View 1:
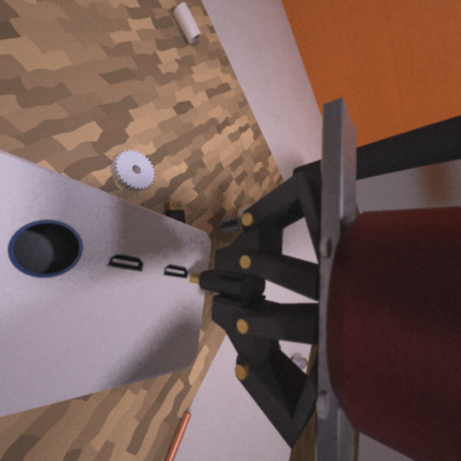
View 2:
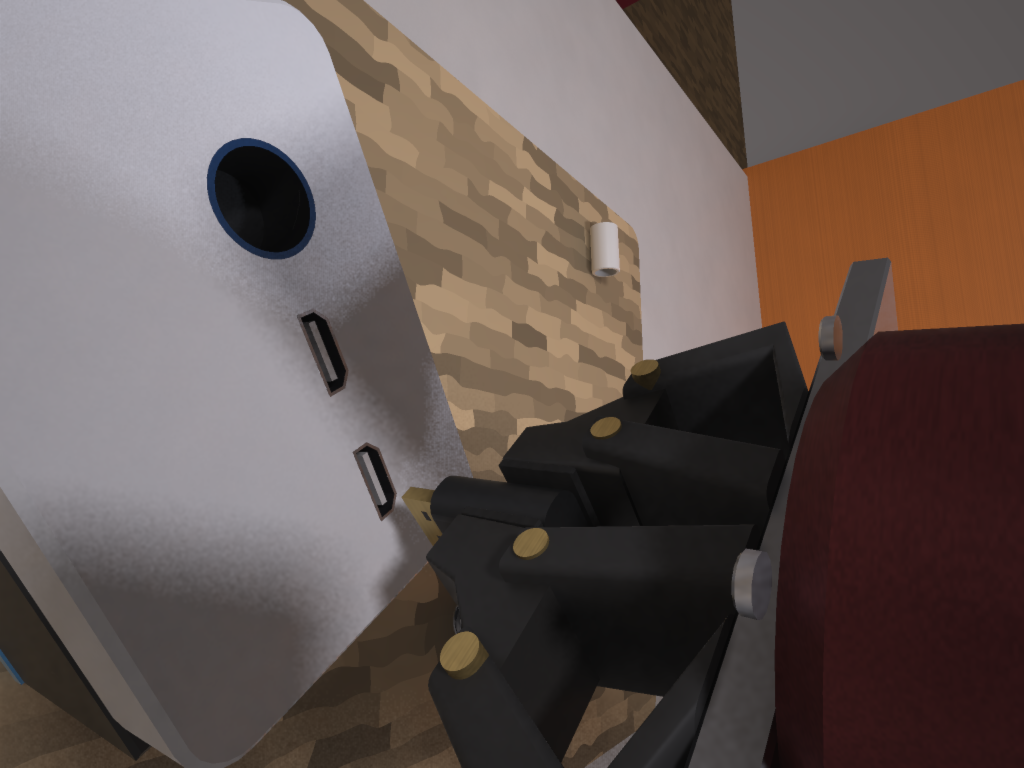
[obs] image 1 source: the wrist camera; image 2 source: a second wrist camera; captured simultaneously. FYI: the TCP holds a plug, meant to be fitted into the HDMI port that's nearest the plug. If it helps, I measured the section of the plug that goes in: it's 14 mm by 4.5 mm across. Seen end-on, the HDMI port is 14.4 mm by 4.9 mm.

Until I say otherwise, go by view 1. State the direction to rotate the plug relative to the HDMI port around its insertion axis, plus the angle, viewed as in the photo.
clockwise, 11.4°
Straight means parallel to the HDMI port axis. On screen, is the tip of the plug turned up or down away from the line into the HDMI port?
up
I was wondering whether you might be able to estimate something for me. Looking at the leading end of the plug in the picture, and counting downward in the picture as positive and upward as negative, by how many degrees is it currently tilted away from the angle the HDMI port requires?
-5.6°
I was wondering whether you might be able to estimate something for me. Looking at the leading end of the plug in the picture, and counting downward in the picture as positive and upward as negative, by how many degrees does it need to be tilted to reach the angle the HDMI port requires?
+5.6°
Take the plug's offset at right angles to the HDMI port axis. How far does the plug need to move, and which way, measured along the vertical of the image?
2 mm toward the top
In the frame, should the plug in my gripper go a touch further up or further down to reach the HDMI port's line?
up
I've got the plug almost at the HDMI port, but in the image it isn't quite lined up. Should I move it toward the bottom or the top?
top
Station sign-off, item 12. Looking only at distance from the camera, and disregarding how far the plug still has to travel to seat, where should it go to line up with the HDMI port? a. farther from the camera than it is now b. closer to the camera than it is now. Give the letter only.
b
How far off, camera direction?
6 mm too far from the camera.
